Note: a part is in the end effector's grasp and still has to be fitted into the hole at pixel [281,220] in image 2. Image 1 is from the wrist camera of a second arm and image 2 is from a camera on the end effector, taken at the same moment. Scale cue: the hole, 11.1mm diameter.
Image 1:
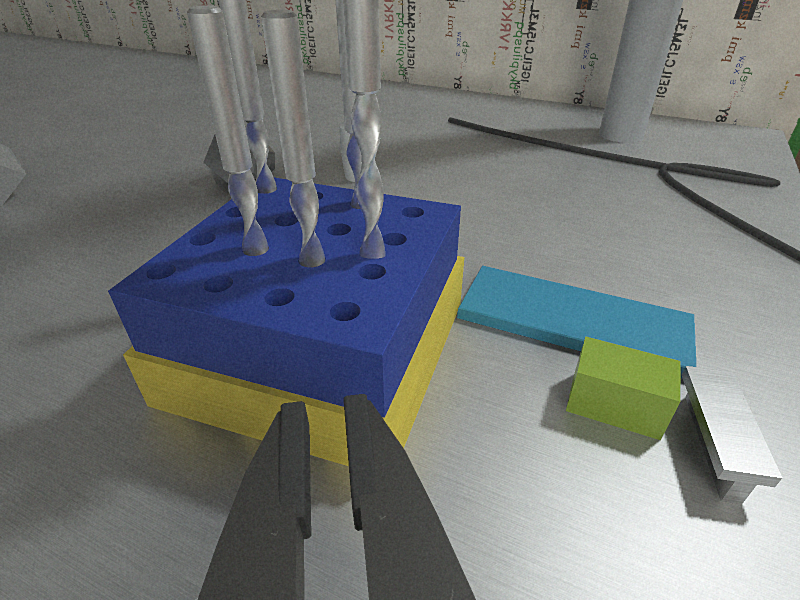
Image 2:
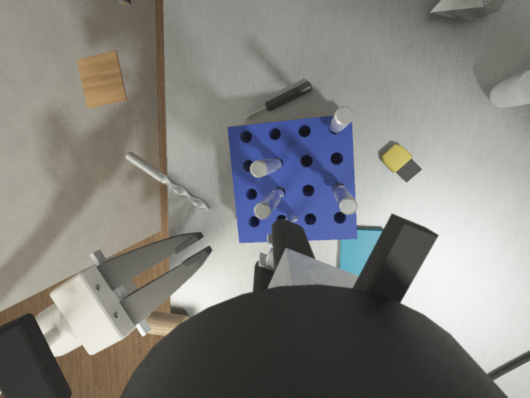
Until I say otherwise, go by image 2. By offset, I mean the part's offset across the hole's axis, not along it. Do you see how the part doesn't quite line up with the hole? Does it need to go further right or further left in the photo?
It needs to go further left.

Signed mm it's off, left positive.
-10.6 mm

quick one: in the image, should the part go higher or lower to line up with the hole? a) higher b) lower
b

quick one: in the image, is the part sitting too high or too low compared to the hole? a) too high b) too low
a

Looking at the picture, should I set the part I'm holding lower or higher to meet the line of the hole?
lower
